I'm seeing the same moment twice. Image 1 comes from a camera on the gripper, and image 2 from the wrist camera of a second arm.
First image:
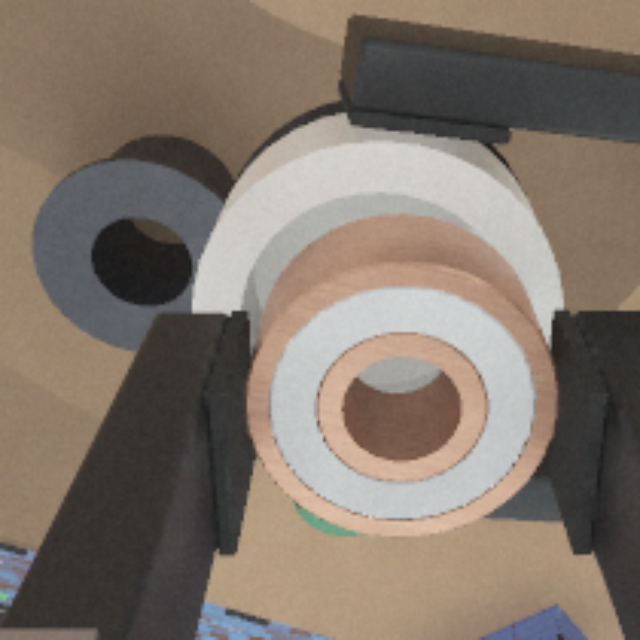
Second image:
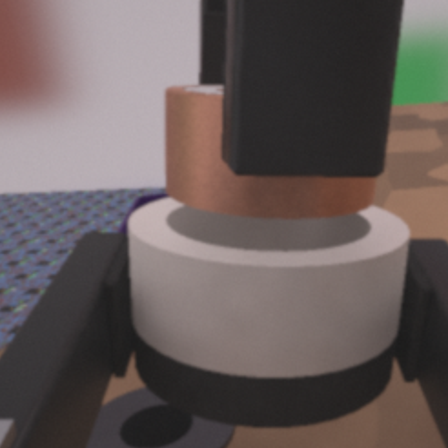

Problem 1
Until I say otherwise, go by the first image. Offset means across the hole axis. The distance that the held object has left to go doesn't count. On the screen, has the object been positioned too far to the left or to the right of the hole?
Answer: It has been positioned too far to the right.

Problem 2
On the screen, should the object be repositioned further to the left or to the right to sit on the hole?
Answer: It should be repositioned further to the left.
